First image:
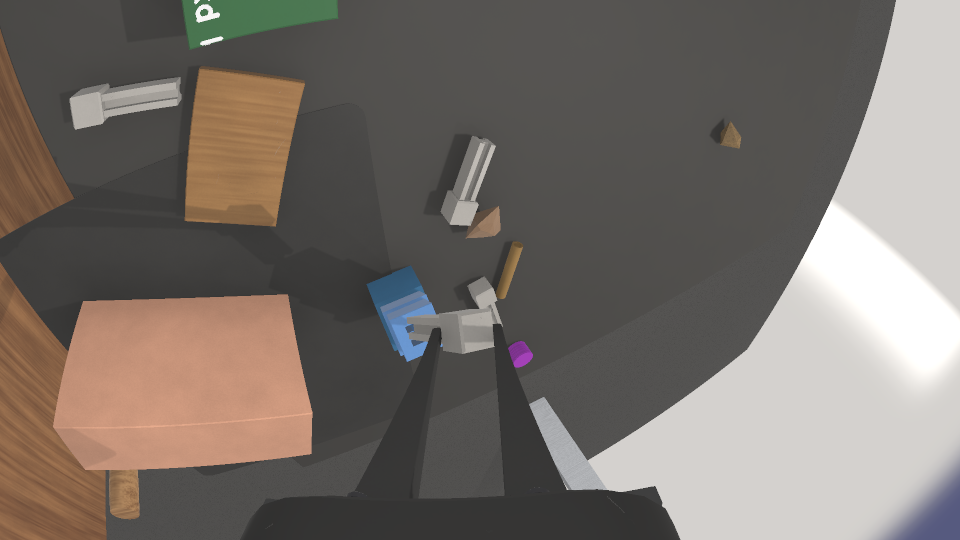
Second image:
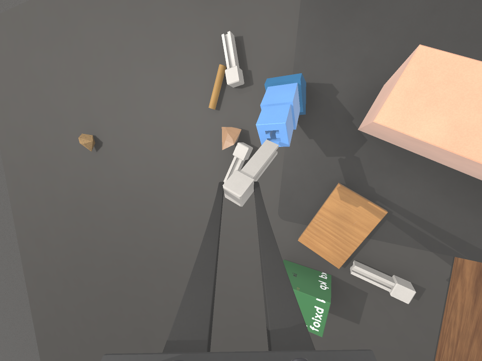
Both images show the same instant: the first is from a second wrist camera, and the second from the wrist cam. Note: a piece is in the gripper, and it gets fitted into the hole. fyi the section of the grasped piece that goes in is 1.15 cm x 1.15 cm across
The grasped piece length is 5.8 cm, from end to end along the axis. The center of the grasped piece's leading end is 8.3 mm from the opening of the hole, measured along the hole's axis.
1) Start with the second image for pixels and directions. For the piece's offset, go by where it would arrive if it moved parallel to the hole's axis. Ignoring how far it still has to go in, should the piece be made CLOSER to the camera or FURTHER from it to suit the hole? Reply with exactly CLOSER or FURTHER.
CLOSER
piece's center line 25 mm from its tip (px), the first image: [440, 328]
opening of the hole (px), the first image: [419, 332]
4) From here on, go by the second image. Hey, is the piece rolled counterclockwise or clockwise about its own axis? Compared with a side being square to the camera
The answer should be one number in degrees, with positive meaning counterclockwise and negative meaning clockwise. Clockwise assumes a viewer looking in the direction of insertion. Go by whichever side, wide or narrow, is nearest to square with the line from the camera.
21.1
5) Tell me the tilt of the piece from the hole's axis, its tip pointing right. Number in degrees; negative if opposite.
17.6
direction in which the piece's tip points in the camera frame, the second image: [0.56, -0.70, 0.45]
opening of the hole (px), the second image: [273, 136]
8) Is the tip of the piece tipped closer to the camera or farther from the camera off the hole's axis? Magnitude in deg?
6.4° closer
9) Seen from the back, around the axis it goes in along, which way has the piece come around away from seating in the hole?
Clockwise
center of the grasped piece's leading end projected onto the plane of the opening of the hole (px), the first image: [415, 324]
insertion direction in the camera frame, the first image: [-0.27, -0.02, 0.96]
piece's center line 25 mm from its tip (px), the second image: [256, 166]
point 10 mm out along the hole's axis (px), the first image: [421, 335]
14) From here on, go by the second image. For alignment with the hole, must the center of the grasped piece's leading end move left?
yes
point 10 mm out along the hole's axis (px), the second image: [270, 143]
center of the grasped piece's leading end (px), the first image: [417, 326]
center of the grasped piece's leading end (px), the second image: [271, 146]
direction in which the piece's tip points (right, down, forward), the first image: [-0.55, 0.09, 0.83]
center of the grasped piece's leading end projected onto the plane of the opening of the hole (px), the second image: [273, 140]
